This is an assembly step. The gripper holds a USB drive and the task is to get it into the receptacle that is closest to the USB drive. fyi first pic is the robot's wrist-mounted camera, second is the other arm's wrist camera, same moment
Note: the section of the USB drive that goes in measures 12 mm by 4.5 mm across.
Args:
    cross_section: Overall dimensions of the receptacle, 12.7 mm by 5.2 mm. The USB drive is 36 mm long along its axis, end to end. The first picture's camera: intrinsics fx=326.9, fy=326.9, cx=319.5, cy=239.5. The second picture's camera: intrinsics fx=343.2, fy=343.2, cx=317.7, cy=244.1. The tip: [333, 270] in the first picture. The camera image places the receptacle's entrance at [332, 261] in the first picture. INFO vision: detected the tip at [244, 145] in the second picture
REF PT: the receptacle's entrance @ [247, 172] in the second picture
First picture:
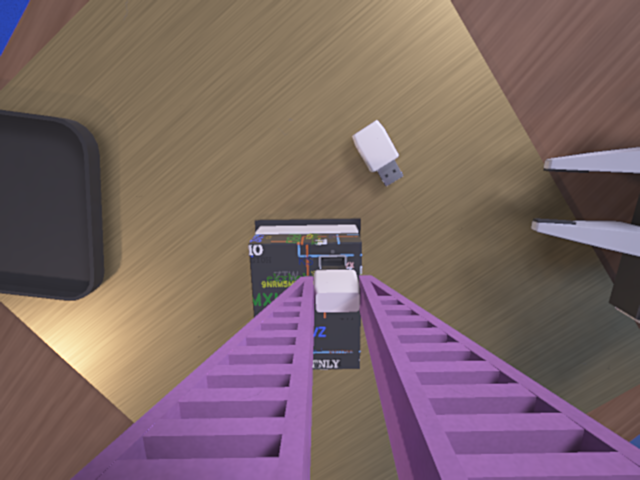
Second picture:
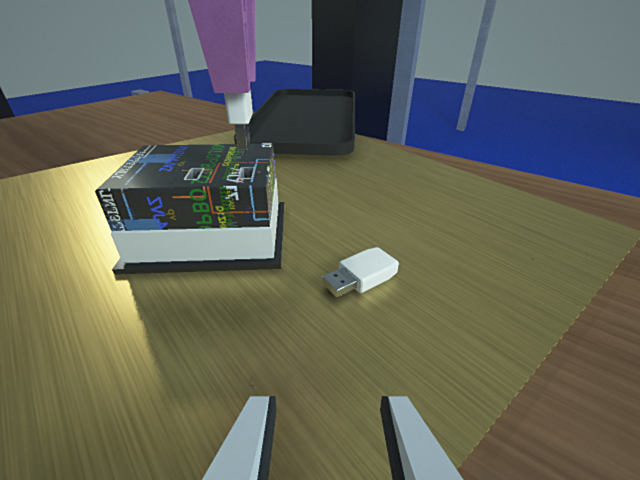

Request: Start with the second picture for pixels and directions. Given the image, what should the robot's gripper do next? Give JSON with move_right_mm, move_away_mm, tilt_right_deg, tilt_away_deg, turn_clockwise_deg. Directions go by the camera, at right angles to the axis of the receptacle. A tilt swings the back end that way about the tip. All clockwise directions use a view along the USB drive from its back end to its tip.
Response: {"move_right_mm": -0.1, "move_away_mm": -0.1, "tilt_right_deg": -1, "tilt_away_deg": 0, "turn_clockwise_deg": 0}
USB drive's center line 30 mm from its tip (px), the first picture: [336, 295]
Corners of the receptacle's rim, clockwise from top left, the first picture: [320, 256], [344, 256], [344, 266], [320, 266]
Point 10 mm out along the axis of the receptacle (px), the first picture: [333, 267]
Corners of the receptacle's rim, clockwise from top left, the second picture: [243, 167], [253, 167], [251, 178], [240, 178]
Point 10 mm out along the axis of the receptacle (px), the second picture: [244, 152]
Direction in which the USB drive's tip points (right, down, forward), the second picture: [-0.01, 0.82, 0.57]
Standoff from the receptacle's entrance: 13.4 mm
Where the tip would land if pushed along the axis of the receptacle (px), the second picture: [247, 172]
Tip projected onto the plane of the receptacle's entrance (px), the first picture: [332, 261]
